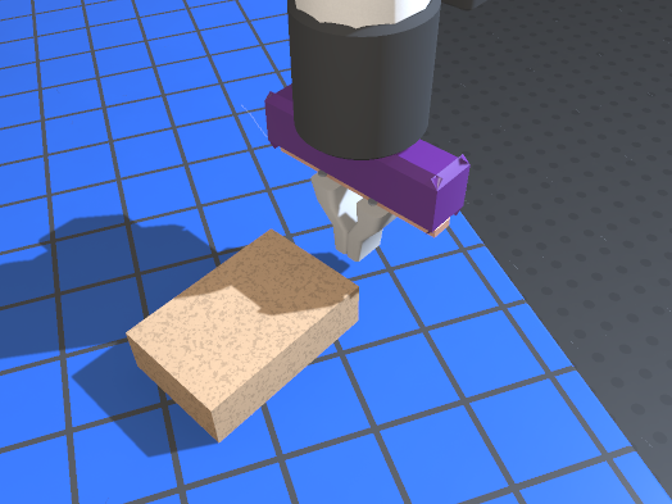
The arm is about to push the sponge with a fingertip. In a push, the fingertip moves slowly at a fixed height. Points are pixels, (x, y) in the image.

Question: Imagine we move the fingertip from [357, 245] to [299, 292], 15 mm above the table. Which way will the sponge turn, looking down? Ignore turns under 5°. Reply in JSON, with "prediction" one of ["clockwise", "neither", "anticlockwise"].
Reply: {"prediction": "neither"}
